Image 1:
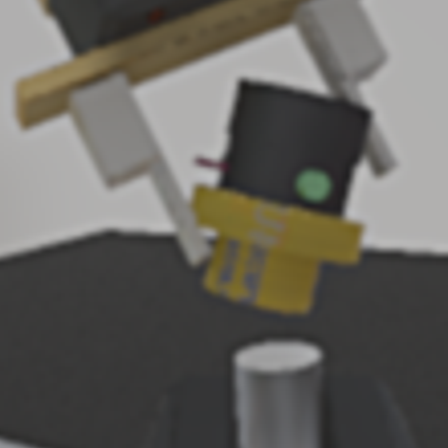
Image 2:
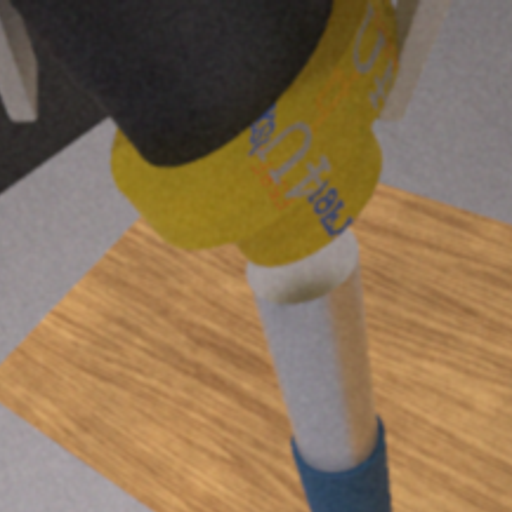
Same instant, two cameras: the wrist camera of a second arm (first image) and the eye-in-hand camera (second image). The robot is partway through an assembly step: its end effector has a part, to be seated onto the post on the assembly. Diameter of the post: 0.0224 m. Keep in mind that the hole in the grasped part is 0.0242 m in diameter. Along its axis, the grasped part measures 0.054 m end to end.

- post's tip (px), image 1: (277, 356)
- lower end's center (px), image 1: (256, 298)
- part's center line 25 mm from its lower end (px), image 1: (279, 205)
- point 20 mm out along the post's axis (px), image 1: (272, 282)
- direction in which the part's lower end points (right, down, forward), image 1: [-0.23, 0.97, 0.08]
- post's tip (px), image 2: (301, 260)
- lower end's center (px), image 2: (306, 199)
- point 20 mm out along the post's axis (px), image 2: (282, 168)
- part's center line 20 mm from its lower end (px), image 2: (246, 101)
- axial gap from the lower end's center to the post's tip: 15.7 mm
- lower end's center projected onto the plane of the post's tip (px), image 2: (318, 269)
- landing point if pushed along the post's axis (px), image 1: (260, 355)
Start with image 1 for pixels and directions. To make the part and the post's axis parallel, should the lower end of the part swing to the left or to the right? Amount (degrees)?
17 degrees right
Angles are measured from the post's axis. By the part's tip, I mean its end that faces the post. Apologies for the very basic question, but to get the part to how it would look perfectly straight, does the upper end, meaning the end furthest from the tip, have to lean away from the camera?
No
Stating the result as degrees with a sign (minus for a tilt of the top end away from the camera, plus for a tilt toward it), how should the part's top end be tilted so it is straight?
+7°
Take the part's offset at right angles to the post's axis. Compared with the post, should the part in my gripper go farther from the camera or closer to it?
It should go closer to the camera.
